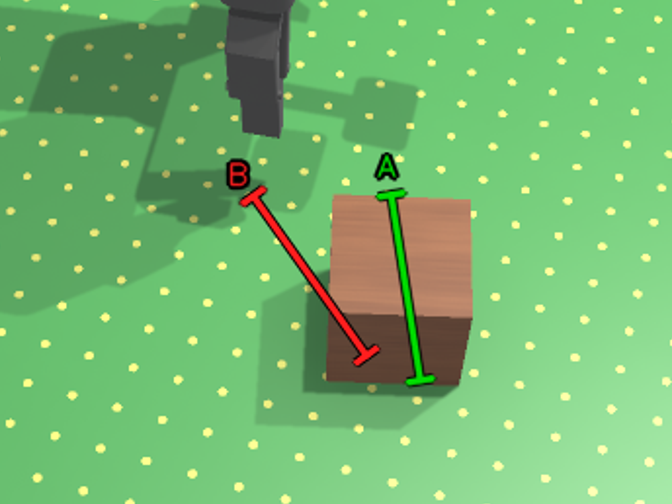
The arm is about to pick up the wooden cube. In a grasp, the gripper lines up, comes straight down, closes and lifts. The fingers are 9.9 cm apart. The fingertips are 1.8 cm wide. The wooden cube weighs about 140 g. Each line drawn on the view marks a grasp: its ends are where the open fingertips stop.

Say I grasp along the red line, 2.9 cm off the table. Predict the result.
A finger hits the wooden cube on the way in.
